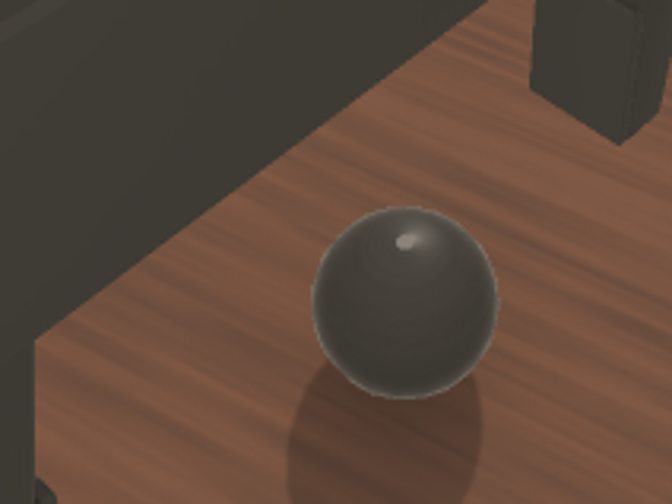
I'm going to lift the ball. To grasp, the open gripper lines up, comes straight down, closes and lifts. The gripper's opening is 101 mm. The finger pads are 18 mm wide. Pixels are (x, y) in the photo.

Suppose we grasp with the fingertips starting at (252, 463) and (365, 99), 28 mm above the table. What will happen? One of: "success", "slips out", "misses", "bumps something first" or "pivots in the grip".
slips out
